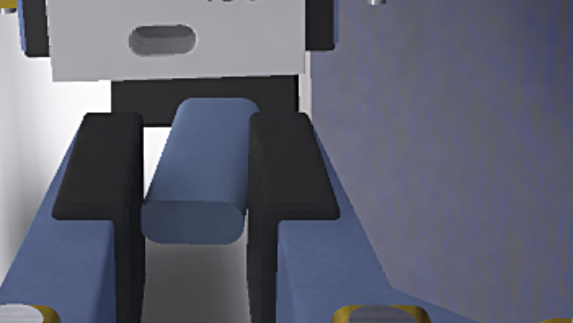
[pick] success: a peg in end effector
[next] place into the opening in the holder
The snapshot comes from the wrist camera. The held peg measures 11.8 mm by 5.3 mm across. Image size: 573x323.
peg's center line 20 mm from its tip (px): [203, 172]
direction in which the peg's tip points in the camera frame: [0.11, -0.30, 0.95]
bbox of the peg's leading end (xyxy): [177, 97, 259, 132]
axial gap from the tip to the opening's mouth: 40 mm
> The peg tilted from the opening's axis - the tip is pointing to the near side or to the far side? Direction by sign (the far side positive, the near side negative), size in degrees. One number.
-1
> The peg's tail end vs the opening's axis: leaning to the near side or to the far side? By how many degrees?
1° to the far side
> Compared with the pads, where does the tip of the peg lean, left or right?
right
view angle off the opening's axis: 15°
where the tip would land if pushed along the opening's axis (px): [213, 40]
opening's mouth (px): [163, 40]
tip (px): [218, 115]
